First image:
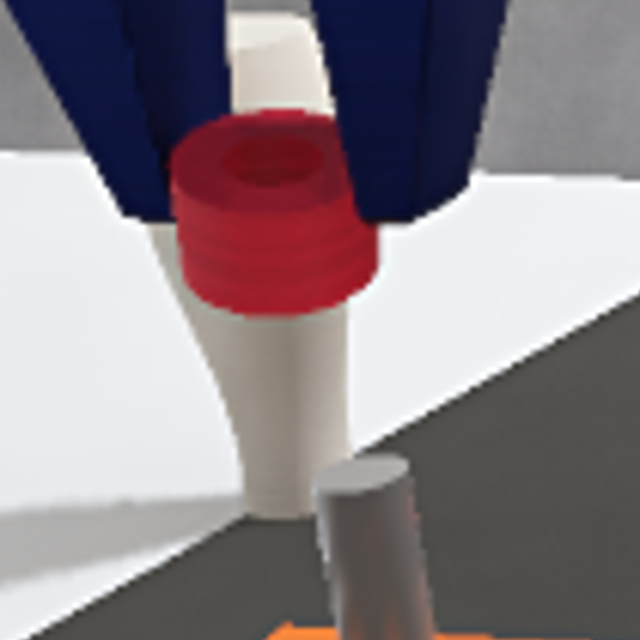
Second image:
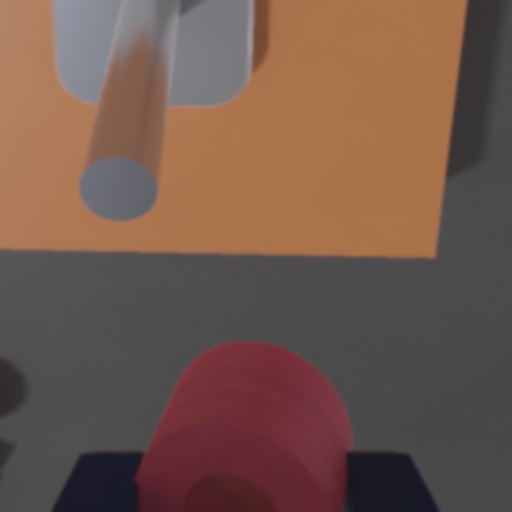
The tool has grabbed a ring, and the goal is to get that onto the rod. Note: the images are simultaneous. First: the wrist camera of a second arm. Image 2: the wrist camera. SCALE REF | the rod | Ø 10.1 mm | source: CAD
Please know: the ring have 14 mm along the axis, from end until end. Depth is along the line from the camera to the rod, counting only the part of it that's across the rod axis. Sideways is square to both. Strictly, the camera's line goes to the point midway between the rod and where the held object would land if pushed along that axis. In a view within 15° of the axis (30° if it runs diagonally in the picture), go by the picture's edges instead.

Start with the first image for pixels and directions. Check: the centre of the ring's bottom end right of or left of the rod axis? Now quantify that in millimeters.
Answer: 4 mm left
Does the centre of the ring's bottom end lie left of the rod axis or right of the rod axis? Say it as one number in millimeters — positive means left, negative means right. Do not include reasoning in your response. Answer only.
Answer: +4
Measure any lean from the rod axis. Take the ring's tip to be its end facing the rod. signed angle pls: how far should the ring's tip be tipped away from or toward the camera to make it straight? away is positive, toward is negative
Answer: -19°
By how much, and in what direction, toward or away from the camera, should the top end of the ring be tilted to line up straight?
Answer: 19° away from the camera
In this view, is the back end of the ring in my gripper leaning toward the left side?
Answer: No
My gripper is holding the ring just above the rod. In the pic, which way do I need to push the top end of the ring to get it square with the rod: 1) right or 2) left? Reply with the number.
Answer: 2
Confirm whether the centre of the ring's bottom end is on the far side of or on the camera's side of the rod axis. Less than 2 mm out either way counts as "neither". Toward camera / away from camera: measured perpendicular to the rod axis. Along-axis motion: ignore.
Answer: Far side
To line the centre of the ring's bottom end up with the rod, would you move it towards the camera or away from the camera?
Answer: Towards
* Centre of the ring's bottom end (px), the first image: [283, 263]
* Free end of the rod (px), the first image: [359, 473]
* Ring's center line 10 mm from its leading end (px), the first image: [276, 191]
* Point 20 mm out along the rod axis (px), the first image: [329, 301]
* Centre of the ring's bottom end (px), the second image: [260, 425]
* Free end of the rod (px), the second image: [118, 189]
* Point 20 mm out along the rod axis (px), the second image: [96, 315]
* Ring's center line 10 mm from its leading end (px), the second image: [241, 489]
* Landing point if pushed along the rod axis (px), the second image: [257, 310]
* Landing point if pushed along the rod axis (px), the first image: [307, 398]
